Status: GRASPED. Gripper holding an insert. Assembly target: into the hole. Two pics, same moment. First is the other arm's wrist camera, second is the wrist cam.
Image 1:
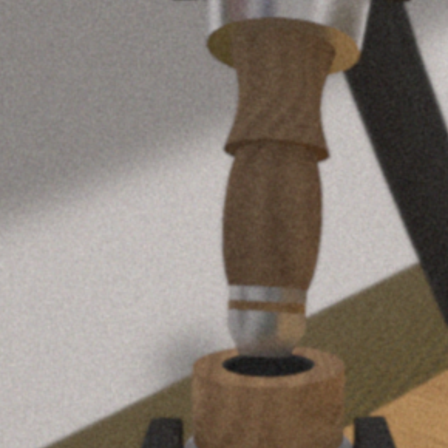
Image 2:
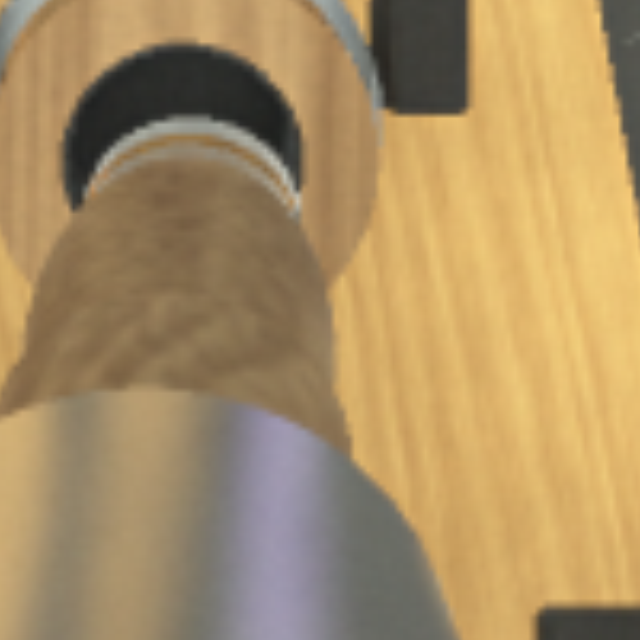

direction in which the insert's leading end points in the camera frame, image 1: [-0.06, 0.99, -0.10]
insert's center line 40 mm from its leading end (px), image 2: [163, 516]
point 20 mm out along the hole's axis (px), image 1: [268, 242]
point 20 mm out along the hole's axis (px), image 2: [192, 234]
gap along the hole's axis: 1.0 mm

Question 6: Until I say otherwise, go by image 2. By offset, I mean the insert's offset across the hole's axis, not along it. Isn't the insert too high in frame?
No
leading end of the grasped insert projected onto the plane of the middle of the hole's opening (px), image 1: [264, 361]
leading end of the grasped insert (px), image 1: [264, 355]

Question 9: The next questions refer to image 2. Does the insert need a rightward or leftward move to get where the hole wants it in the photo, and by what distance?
Leftward, 0.7 mm
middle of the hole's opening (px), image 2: [182, 162]

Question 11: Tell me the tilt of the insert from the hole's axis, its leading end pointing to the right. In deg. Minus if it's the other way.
4

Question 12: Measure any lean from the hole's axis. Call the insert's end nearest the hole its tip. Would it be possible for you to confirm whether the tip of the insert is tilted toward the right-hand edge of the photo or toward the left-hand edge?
It is tilted toward the right-hand edge.
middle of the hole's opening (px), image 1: [268, 363]
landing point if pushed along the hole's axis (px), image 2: [193, 185]
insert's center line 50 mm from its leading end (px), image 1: [282, 64]
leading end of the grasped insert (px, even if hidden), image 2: [194, 188]

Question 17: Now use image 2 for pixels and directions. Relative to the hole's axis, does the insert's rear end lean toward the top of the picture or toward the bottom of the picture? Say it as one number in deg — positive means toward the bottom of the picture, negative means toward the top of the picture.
11
